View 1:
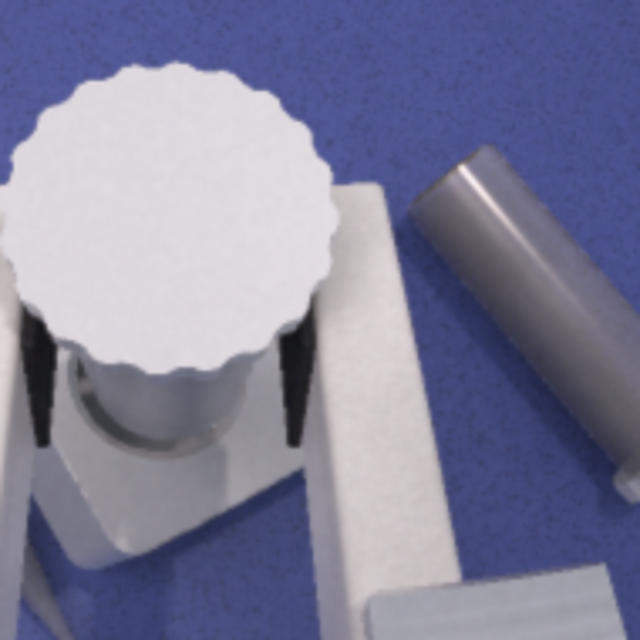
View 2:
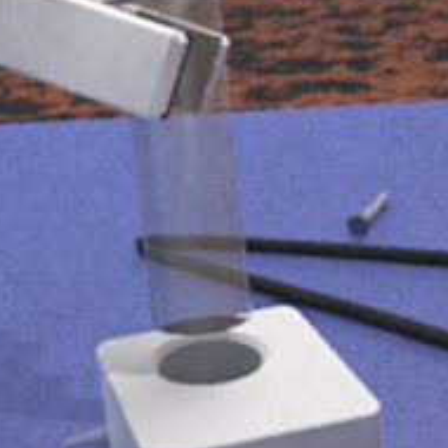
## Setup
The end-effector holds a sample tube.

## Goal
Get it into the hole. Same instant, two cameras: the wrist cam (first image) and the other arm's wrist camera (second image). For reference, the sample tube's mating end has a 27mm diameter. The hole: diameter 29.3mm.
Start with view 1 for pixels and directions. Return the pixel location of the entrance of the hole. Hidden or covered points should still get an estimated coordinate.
(158, 374)

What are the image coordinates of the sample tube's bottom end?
(168, 368)

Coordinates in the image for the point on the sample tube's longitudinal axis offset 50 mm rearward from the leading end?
(168, 307)

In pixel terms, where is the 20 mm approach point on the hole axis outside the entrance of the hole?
(185, 347)

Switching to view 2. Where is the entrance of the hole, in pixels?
(209, 356)

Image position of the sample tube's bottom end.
(202, 325)

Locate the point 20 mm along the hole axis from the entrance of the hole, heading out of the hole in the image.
(202, 290)

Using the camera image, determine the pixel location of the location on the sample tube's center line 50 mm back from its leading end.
(182, 142)

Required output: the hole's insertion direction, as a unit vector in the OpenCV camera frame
[0.13, 0.90, 0.42]

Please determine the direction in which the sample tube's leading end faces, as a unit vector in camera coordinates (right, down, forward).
[0.13, 0.98, 0.18]

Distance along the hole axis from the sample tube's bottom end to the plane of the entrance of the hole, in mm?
9.5 mm

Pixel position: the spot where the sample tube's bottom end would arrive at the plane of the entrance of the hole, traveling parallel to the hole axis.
(205, 355)

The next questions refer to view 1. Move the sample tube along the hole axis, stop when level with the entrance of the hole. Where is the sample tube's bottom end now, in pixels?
(156, 380)

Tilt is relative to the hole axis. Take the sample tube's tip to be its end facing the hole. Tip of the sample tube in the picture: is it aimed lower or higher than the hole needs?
higher

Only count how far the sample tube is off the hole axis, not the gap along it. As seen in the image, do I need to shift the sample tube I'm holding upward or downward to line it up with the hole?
upward

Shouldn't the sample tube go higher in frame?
Yes

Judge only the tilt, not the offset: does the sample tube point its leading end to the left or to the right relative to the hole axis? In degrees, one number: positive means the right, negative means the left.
14
